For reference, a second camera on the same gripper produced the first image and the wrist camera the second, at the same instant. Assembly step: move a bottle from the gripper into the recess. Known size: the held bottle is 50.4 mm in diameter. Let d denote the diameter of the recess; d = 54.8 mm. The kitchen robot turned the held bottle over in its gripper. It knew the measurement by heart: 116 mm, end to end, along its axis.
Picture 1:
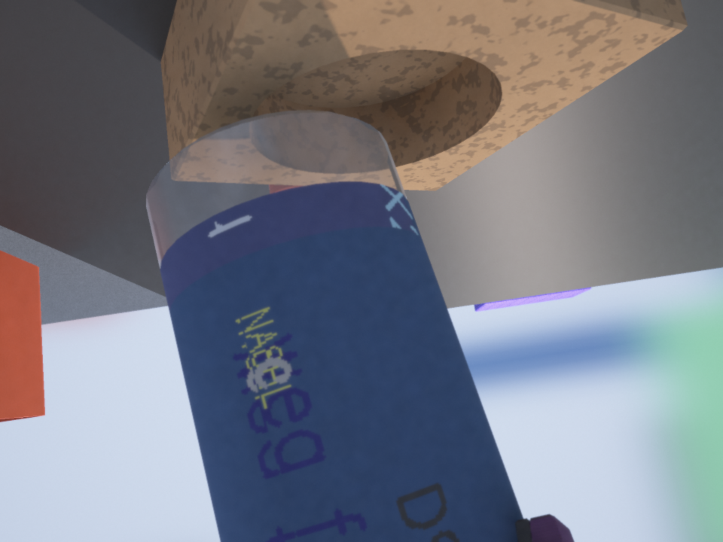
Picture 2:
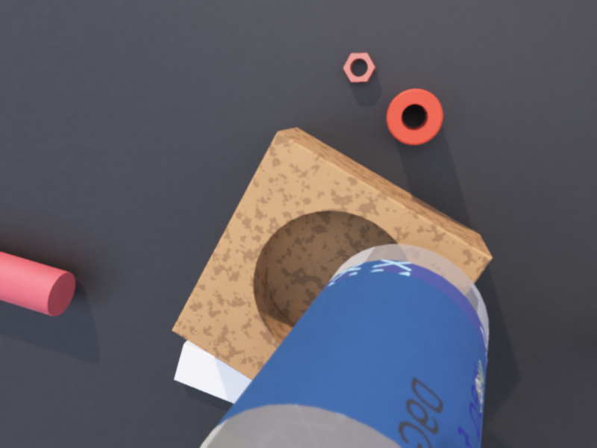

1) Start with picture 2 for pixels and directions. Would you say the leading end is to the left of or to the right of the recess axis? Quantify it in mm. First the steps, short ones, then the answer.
Leading end at (403, 319), recess at (331, 290)
Gap along the axis ≈ 10.5 mm
Pushed straight in, it lands at (403, 306)
Its miss has a component of 73.4 px to the right
Scale that way ≈ 3.04 px/mm
Offset = 73.4 / 3.04 = 24.1 mm
Final answer: Right, 24.1 mm

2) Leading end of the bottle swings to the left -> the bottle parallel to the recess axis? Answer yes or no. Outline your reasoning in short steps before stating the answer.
Leading end at (403, 319)
50 mm back along its center line: (364, 415)
If it were straight, that would be at (400, 404)
The difference has a component of 32.1 px to the left
At about 4.54 px/mm, that's 32.1 / 4.54 = 7.1 mm
Its tail end leans asin(7.1 / 50) = 8° that way, so its leading end points to the right
Final answer: Yes

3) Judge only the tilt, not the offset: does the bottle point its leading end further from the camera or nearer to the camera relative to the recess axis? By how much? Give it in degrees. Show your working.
If it were straight, the bottle would be seen about 22° from end-on
It's seen about 28° from end-on
Its tail end leans 28 - 22 = 6° further from the camera, so its leading end points nearer to the camera
Final answer: Nearer, 6°
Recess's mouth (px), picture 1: (375, 124)
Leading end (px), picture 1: (270, 179)
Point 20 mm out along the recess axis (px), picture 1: (390, 211)
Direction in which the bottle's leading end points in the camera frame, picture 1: [-0.30, -0.92, 0.27]
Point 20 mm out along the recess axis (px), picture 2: (322, 312)
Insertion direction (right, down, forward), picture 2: [0.19, -0.21, 0.96]
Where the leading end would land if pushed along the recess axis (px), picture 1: (265, 132)

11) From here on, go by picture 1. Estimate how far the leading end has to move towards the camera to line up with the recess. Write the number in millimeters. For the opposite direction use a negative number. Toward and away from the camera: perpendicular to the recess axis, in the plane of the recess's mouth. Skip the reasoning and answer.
-3.1

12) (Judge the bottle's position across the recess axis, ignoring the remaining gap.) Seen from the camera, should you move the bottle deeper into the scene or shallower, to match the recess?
Deeper

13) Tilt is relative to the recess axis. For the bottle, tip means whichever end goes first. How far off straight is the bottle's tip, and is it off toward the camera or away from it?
5°, away from the camera

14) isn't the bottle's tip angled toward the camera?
no
